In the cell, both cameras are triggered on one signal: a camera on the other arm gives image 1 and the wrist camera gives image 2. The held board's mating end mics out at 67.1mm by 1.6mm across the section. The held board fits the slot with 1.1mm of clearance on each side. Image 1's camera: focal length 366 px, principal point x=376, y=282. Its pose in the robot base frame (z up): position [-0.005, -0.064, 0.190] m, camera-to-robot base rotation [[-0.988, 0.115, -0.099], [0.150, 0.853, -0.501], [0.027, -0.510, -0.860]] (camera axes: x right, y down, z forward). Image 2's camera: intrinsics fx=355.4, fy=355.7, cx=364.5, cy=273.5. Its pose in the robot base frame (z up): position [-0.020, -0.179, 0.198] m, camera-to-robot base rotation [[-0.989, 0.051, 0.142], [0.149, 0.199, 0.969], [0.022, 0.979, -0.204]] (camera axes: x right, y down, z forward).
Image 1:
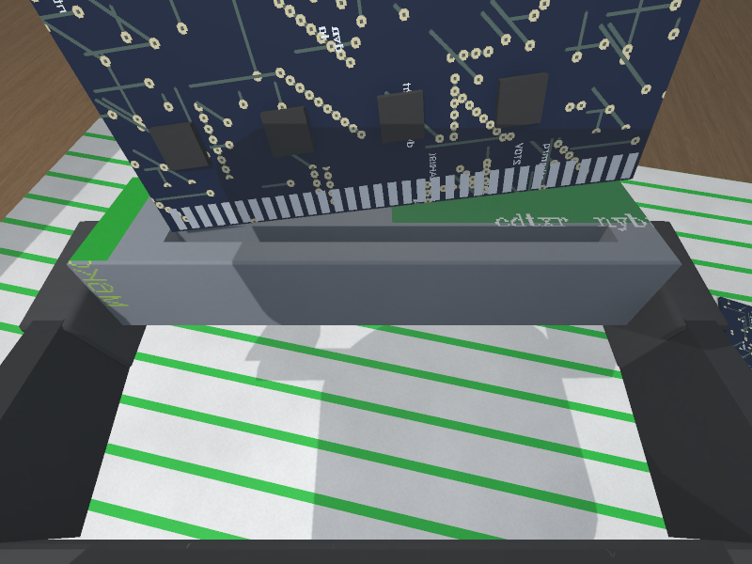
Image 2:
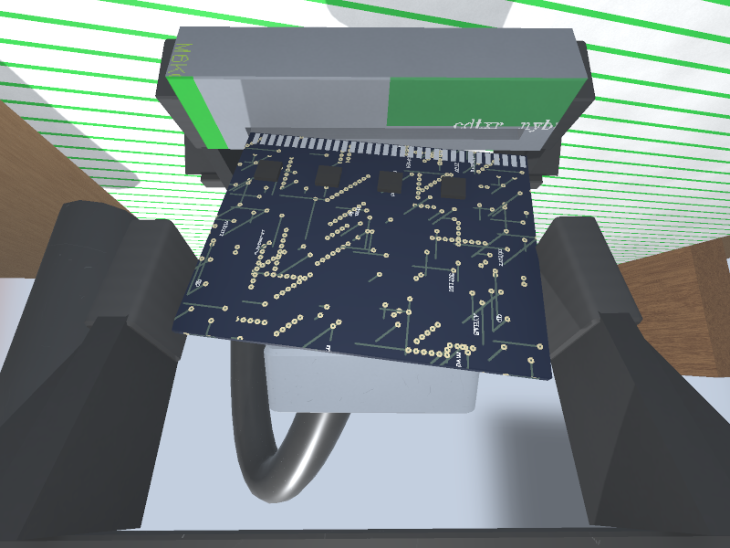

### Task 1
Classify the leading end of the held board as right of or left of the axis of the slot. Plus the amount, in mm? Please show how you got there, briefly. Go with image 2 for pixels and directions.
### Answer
Leading end at x=384, y=145, slot at x=384, y=133
Gap along the axis ≈ 4.7 mm
Pushed straight in, it lands at x=384, y=130
Its miss has a component of 0.0 px left
Scale that way ≈ 4.0 px/mm
Offset = 0.0 / 4.0 = 0.0 mm
Final answer: 0.0 mm
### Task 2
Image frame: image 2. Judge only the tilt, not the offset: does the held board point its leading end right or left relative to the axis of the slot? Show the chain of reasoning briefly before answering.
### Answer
Leading end at x=384, y=145
50 mm back along its center line: x=355, y=343
If it were straight, that would be at x=389, y=353
The difference has a component of 31.8 px left
At about 5.4 px/mm, that's 31.8 / 5.4 = 5.9 mm
Its back end leans asin(5.9 / 50) = 7° that way, so its leading end points right
Final answer: right
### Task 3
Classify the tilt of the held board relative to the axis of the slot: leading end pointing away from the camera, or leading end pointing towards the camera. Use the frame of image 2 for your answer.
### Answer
away
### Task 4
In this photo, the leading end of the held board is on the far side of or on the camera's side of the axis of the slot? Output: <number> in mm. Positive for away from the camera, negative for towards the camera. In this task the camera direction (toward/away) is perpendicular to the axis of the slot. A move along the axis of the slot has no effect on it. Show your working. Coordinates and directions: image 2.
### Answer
Image 2: leading end at x=384, y=145, slot at x=384, y=133
Image 1: leading end at x=391, y=204, slot at x=390, y=233
Let g be the gap along the axis, d the offset away from image 2's camera, and s the offset to the right in image 2
s ≈ 0.0 mm
In image 2 it looks 2.7 mm out along the axis: 0.73 g + 0.69 d = 2.7
In image 1 it looks 4.2 mm out along the axis: 0.75 g - 0.66 d + 0.08 s = 4.2
Solving: g = 4.7 mm, d = -1.0 mm
Final answer: -1.0
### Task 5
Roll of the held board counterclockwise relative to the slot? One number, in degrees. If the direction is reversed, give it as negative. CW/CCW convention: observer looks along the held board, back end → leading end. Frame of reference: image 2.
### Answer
1
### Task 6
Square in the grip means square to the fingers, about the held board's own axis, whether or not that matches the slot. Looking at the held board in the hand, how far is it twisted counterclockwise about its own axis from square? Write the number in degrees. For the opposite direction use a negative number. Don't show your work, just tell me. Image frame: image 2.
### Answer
0
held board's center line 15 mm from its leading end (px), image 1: x=378, y=95
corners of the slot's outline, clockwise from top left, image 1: x=172, y=225, x=608, y=225, x=618, y=242, x=163, y=242
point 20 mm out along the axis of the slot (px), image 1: x=396, y=101
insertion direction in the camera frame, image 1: [0.00, 0.65, 0.76]
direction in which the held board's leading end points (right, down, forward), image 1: [0.13, 0.73, 0.68]
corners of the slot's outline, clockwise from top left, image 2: x=244, y=127, x=525, y=128, x=519, y=139, x=249, y=138
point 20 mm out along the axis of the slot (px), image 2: x=386, y=201
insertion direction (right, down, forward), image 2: [0.00, -0.93, 0.37]
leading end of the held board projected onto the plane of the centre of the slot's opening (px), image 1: x=390, y=229
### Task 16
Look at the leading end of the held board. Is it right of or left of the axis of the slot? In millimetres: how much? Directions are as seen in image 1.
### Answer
0.1 mm left
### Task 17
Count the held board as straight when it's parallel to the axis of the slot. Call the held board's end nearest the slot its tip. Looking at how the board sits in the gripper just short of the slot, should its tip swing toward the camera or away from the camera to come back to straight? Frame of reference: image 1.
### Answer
Its tip should swing 6° away from the camera.
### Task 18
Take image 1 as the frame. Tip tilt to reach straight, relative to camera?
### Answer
6° away from the camera.
